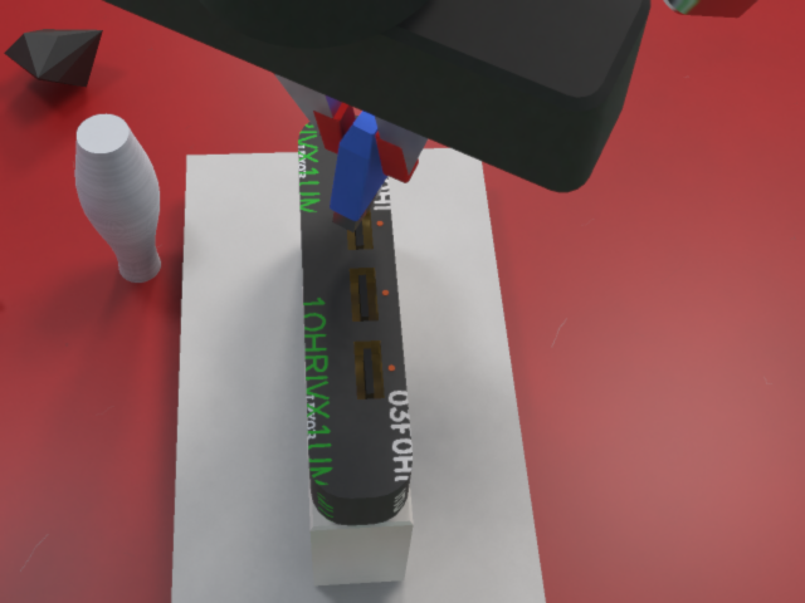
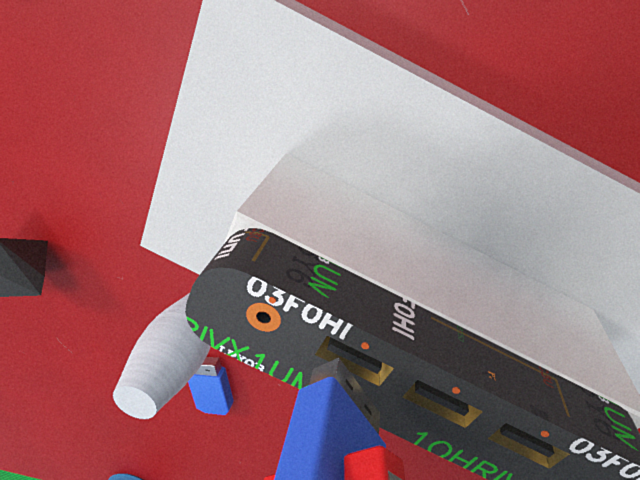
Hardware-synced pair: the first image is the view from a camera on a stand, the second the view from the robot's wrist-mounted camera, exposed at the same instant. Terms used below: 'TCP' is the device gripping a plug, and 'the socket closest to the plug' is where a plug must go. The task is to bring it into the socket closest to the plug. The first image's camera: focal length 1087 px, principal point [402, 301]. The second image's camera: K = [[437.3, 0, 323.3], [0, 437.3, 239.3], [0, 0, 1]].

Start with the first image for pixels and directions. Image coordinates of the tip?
[356, 207]
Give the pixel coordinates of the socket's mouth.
[359, 224]
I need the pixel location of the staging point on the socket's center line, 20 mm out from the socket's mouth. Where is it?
[360, 188]
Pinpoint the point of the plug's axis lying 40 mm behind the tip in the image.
[372, 127]
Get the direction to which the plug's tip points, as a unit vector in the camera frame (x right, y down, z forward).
[-0.15, 0.52, 0.84]
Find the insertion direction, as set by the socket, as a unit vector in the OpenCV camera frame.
[-0.05, 0.52, 0.85]
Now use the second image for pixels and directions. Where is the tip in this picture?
[347, 390]
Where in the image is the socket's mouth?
[353, 361]
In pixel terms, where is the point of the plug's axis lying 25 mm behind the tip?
[335, 476]
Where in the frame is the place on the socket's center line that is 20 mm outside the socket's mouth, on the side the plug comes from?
[342, 421]
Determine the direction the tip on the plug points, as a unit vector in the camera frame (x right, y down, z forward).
[0.15, -0.40, 0.90]
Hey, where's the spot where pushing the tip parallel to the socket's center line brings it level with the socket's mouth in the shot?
[352, 363]
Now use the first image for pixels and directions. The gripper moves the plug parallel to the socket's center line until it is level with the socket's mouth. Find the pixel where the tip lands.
[356, 224]
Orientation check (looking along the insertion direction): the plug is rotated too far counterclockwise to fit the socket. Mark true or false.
False
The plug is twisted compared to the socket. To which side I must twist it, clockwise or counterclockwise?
Counterclockwise
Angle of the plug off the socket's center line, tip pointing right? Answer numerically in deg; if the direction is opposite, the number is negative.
-5.8
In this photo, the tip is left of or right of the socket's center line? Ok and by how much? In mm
Left, 1 mm
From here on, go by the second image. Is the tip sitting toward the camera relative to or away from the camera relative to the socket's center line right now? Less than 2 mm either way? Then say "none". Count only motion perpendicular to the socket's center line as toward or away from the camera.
none
